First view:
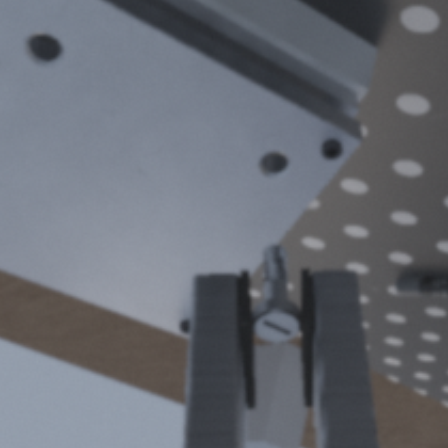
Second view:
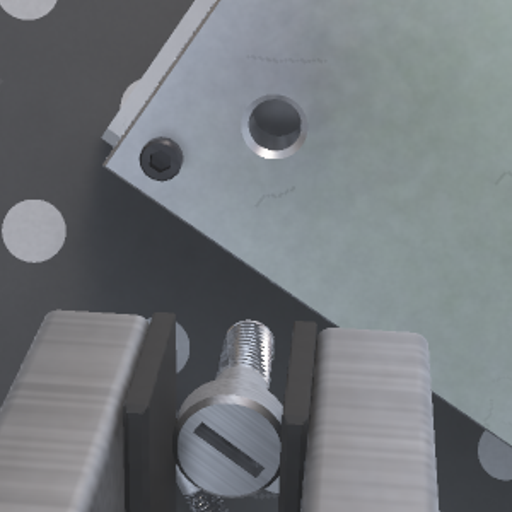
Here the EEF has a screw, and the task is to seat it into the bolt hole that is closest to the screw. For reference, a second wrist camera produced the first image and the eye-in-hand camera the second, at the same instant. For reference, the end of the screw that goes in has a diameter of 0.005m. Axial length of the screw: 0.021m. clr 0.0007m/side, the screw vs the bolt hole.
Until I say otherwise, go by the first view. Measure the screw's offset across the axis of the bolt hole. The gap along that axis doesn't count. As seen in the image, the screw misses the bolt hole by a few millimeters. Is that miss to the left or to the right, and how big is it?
To the left, 0.9 mm
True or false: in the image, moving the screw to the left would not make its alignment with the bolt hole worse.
False
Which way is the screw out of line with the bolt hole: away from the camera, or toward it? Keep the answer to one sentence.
It is out of line toward the camera.
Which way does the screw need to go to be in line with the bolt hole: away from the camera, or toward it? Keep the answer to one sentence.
It needs to go away from the camera.
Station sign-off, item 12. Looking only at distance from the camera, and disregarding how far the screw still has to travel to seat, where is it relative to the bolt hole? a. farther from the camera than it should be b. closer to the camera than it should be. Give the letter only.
b
